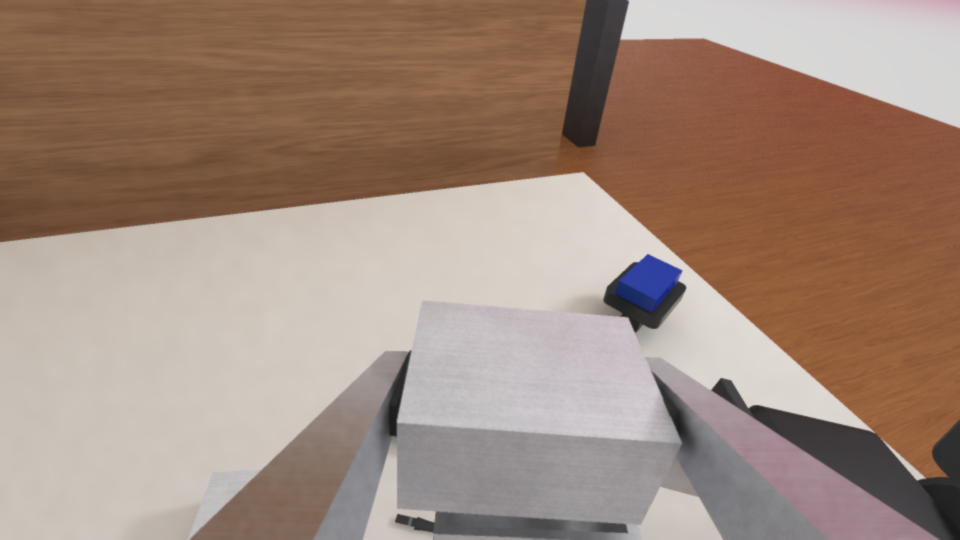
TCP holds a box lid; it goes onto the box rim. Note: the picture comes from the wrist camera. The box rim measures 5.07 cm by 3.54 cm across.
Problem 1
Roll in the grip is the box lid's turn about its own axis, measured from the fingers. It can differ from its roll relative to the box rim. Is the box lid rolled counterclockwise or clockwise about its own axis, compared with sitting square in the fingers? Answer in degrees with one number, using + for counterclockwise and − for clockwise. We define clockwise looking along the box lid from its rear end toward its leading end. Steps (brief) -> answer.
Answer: Across its leading end, its midline runs from (409, 435) to (619, 450)
Square in the fingers, that would run from (409, 435) to (619, 450)
So it's rolled about 0°
=> 0
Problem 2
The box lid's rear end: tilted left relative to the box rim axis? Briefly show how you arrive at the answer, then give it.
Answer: Leading end at (515, 442)
20 mm back along its center line: (526, 388)
If it were straight, that would be at (523, 388)
The difference has a component of 3.1 px right
At about 4.27 px/mm, that's 3.1 / 4.27 = 0.7 mm
Its rear end leans asin(0.7 / 20) = 2° that way, so its leading end points left
=> No
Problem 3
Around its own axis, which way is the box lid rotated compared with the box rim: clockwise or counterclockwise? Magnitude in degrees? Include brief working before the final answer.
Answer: Across its leading end, its midline runs from (409, 435) to (619, 450)
Matched to the box rim, that would run from (409, 435) to (619, 450)
So it's rolled about 0°
=> 0 deg
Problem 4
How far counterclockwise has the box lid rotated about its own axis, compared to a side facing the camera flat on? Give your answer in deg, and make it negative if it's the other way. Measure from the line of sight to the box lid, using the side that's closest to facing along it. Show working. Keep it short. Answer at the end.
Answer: Across its leading end, its midline runs from (409, 435) to (619, 450)
Square to the camera, that would run from (415, 416) to (622, 470)
So it's rolled about 13° counterclockwise
=> 13
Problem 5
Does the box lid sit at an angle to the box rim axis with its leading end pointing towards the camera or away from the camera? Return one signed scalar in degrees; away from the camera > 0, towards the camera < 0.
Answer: -1
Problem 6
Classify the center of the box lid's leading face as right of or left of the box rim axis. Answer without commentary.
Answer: Left
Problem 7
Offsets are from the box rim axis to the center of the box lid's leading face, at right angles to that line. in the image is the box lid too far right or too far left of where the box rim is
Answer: too far left
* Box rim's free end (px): (532, 471)
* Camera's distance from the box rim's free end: 13.7 cm
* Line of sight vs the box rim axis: 35 deg
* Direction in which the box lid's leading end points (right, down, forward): [-0.09, 0.85, 0.52]
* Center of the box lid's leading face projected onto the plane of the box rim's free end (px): (511, 470)
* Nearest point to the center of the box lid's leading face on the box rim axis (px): (537, 444)
